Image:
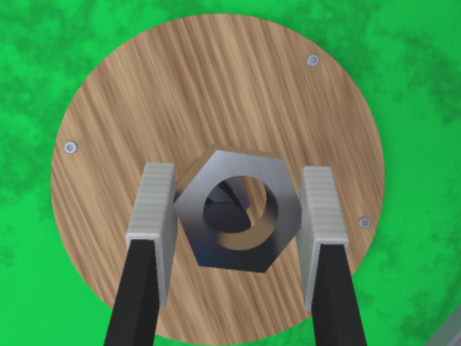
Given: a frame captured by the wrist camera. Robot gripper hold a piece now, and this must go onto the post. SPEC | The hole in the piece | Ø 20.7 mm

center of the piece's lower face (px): (232, 200)
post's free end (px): (223, 229)
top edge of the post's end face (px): (223, 203)
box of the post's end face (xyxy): [197, 203, 249, 254]
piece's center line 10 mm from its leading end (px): (237, 207)
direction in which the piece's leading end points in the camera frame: [-0.13, -0.16, 0.98]
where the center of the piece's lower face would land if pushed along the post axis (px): (225, 189)
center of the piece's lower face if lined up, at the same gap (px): (229, 245)

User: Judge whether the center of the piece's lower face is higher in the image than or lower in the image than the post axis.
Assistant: higher

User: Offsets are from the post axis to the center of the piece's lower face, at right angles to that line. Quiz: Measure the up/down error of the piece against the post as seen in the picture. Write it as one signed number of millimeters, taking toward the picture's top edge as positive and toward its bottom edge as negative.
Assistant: +14.0 mm

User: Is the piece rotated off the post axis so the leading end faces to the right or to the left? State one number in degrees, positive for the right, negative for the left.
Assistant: -1.7

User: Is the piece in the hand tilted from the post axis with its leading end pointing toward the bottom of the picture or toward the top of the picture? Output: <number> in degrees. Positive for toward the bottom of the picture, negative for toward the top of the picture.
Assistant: -1.8

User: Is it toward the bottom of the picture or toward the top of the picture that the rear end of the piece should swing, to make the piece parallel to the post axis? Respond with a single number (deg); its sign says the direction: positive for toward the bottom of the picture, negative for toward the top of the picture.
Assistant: -1.8
